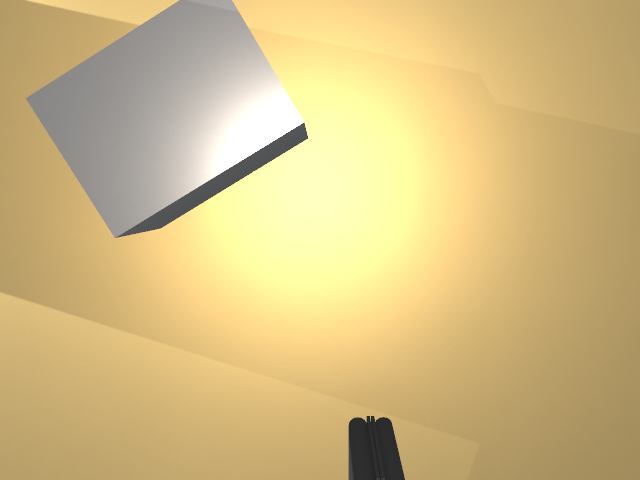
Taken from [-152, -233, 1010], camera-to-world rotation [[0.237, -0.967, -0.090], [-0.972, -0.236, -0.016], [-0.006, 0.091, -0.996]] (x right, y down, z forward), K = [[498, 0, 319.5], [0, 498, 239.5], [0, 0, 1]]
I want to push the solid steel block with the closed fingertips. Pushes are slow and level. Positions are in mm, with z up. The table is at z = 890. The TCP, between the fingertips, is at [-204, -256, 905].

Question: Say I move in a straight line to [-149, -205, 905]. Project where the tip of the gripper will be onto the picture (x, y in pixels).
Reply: [197, 146]

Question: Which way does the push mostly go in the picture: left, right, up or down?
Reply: up

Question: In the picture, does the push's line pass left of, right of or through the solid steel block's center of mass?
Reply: Through it

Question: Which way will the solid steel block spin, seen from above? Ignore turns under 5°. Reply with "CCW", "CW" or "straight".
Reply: straight
